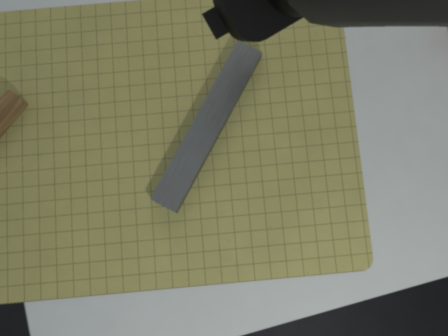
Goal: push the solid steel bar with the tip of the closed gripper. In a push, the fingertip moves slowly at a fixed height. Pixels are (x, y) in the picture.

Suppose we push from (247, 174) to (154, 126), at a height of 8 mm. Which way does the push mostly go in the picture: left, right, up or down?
left

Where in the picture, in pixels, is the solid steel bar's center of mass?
(208, 125)

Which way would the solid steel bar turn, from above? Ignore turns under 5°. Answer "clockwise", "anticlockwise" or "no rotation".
clockwise
